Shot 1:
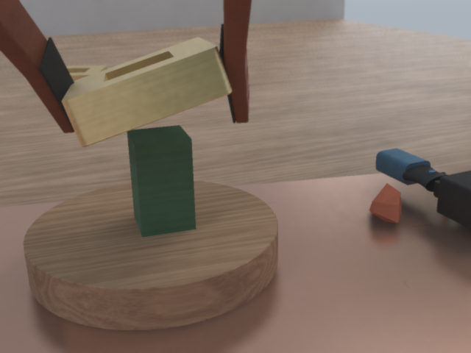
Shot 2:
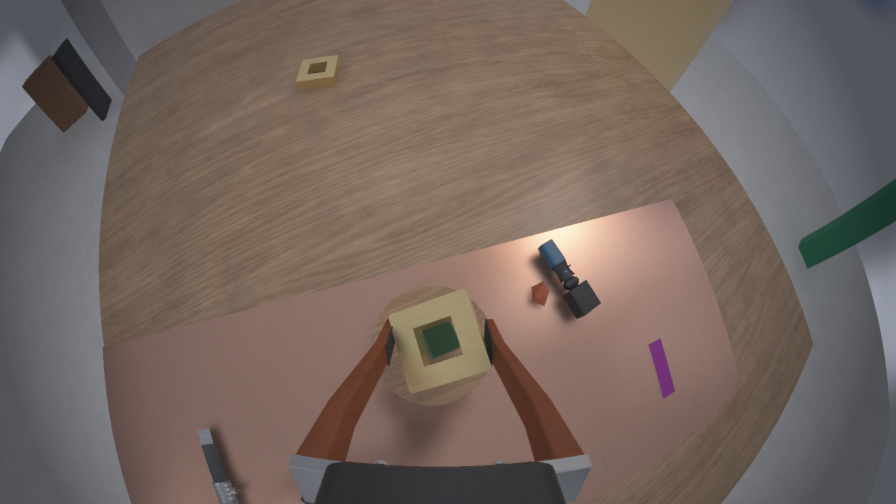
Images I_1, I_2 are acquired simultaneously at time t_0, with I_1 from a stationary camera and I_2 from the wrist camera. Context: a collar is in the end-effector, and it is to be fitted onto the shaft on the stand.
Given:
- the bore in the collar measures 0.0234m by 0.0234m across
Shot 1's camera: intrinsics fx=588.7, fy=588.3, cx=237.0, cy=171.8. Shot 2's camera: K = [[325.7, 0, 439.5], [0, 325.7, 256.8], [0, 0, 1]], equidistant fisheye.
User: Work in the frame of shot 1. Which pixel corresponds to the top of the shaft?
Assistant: [158, 134]

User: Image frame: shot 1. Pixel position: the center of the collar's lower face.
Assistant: [153, 106]

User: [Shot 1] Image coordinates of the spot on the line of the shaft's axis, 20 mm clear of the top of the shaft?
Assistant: [154, 78]

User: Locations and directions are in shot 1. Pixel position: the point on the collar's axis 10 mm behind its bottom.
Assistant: [143, 78]

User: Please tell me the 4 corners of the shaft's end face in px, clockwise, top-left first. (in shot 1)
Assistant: [126, 130], [179, 125], [191, 139], [134, 145]

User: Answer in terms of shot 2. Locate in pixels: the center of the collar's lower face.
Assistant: [443, 343]

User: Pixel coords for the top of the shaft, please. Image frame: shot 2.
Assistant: [441, 338]

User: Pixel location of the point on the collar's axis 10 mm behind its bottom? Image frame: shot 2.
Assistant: [439, 341]

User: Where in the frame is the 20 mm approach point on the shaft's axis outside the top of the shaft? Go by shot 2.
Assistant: [444, 334]

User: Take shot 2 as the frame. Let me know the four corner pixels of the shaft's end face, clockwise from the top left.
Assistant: [421, 330], [449, 319], [461, 346], [433, 358]

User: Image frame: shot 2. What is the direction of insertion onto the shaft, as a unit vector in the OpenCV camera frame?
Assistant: [-0.07, 0.35, 0.93]

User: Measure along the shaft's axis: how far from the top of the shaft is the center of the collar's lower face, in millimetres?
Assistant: 11.0 mm

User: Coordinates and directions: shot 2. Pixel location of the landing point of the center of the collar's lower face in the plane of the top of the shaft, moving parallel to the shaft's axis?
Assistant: [441, 344]

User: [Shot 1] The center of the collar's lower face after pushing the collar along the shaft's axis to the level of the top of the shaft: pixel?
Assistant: [156, 137]

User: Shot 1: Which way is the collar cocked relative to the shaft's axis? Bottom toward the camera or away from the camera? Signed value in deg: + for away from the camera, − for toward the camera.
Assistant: -3

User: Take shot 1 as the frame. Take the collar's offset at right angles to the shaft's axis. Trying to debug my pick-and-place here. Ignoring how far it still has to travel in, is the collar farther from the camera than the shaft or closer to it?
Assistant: Closer

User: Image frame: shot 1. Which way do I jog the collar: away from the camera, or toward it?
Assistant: away

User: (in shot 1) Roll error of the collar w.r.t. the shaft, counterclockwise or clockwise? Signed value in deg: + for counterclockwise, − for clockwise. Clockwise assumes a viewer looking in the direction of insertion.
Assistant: -6

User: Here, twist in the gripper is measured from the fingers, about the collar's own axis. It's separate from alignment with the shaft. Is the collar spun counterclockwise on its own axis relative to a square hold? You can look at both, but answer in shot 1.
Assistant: Yes

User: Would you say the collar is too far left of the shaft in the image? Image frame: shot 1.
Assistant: Yes

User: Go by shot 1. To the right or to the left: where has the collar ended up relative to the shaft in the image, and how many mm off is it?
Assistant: To the left, 0.9 mm
